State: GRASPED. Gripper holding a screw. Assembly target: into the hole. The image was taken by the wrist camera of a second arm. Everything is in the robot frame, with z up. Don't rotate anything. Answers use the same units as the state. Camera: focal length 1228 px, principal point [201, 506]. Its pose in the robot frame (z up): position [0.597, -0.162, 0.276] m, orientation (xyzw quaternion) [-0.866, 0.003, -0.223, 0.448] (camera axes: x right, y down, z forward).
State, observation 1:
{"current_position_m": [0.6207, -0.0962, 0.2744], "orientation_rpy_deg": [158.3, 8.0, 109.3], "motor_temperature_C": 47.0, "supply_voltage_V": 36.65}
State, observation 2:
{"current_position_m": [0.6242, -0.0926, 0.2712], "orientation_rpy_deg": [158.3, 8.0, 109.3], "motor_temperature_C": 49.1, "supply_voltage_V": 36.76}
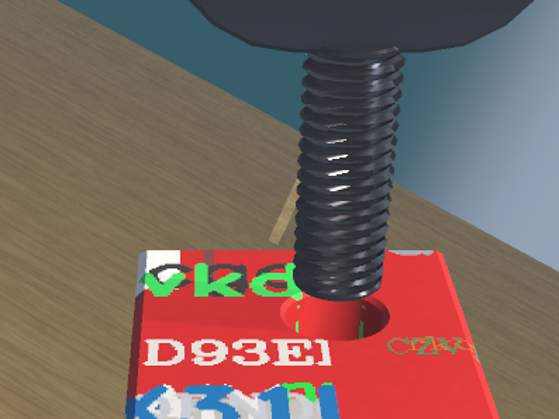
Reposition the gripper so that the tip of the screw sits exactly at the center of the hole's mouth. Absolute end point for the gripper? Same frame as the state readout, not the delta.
[0.6251, -0.0926, 0.2690]
